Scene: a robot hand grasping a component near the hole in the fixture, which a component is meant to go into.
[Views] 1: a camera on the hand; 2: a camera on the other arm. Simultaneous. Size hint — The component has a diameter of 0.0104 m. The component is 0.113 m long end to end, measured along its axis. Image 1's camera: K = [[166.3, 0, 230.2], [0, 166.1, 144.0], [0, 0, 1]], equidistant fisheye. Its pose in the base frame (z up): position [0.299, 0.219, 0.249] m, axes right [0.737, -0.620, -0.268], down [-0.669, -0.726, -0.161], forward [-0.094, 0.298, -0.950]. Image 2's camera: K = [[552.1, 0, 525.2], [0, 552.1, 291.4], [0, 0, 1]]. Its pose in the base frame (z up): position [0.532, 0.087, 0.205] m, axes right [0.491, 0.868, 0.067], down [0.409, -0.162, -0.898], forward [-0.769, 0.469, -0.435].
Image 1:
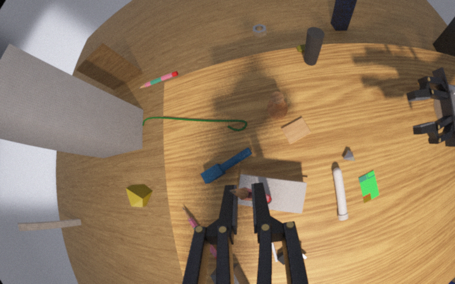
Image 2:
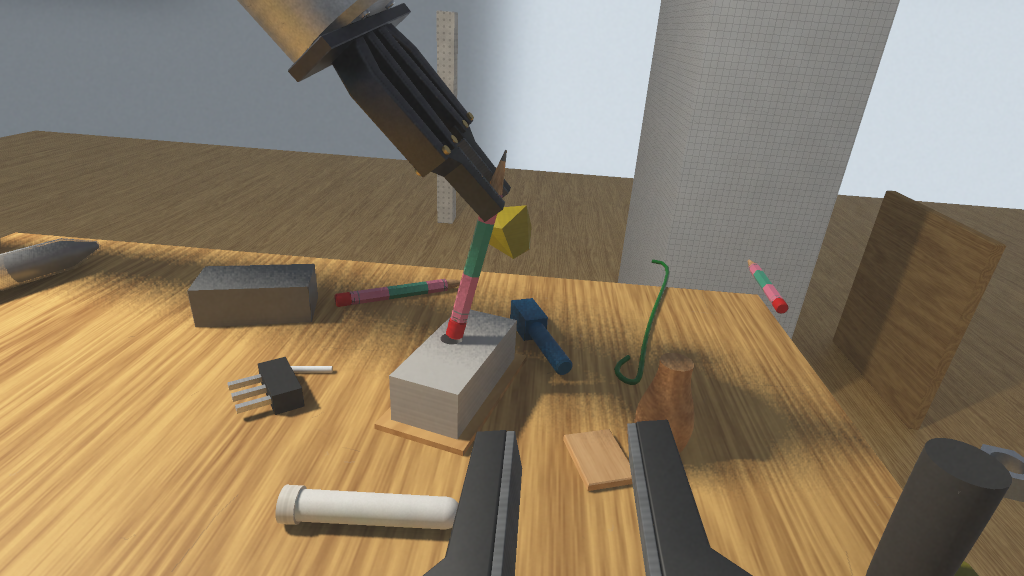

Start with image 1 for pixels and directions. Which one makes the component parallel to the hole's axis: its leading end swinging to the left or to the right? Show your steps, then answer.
Leading end at [267, 198]
50 mm back along its center line: [256, 196]
If it were straight, that would be at [264, 206]
The difference has a component of 8.2 px to the left
At about 1.01 px/mm, that's 8.2 / 1.01 = 8.1 mm
Its rear end leans asin(8.1 / 50) = 9° that way, so its leading end points to the right
So: left
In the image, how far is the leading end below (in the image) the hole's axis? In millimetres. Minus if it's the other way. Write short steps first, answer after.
Leading end at [267, 198], hole at [266, 199]
Gap along the axis ≈ 2.5 mm
Pushed straight in, it lands at [267, 198]
Its miss has a component of 1.2 px toward the top of the picture
Scale that way ≈ 0.75 px/mm
Offset = 1.2 / 0.75 = 1.6 mm
So: -1.6
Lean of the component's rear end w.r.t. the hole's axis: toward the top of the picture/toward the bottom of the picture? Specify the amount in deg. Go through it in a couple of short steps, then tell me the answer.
Leading end at [267, 198]
50 mm back along its center line: [256, 196]
If it were straight, that would be at [264, 206]
The difference has a component of 9.6 px toward the top of the picture
At about 0.98 px/mm, that's 9.6 / 0.98 = 9.8 mm
Its rear end leans asin(9.8 / 50) = 11° that way, so its leading end points toward the bottom of the picture
So: up, 11°
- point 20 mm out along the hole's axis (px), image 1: [265, 202]
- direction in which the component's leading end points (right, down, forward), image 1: [0.42, 0.34, 0.84]
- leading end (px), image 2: [453, 336]
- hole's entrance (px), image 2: [451, 338]
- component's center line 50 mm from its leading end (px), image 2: [475, 258]
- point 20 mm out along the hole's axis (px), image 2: [452, 309]
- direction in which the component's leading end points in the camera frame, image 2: [-0.29, 0.91, 0.30]
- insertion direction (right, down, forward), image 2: [-0.07, 0.90, 0.43]
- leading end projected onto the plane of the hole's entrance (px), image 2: [453, 339]
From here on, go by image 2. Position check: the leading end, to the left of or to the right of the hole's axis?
right
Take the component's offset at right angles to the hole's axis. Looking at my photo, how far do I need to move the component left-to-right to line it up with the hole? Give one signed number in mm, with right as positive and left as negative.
-1.2 mm
